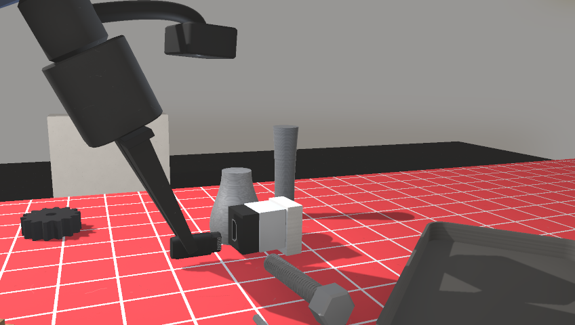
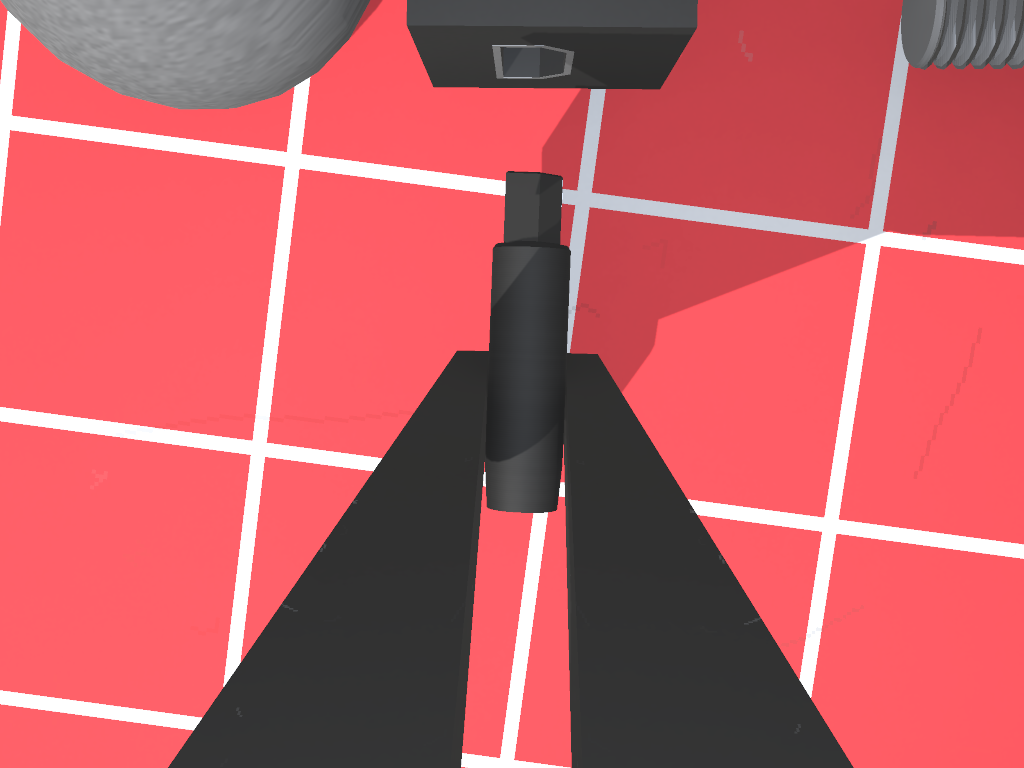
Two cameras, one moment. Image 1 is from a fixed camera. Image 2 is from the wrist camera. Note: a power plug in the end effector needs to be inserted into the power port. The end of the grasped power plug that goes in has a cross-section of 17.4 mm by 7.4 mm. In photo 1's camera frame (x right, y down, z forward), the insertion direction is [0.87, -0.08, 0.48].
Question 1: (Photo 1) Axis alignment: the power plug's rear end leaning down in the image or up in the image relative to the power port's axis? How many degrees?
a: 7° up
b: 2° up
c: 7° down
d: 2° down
b

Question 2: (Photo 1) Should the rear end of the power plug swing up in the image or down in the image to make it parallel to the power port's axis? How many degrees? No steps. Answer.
2° down

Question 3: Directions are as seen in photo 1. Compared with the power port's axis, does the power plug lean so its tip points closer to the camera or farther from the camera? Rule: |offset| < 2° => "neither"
neither

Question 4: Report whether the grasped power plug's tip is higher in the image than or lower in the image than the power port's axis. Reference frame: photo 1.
lower

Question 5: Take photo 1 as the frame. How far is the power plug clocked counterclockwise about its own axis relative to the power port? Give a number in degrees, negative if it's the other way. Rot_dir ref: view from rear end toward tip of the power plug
0

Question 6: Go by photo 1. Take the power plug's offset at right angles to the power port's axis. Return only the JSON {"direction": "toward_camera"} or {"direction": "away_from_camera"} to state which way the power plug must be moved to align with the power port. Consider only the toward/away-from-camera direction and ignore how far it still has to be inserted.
{"direction": "toward_camera"}

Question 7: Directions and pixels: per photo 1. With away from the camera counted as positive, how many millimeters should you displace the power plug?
-2.7 mm
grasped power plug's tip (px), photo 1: (220, 242)
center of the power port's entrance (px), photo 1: (234, 230)
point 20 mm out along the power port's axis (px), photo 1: (213, 234)
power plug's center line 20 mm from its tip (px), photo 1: (198, 244)
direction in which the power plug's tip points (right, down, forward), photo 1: [0.88, -0.05, 0.47]
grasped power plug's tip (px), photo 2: (534, 181)
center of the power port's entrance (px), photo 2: (533, 63)
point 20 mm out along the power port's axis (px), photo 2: (531, 220)
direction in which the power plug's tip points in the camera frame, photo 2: [0.04, -1.00, -0.04]
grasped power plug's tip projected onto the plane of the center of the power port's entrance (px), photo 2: (535, 76)
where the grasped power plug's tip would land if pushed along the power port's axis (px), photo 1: (234, 239)
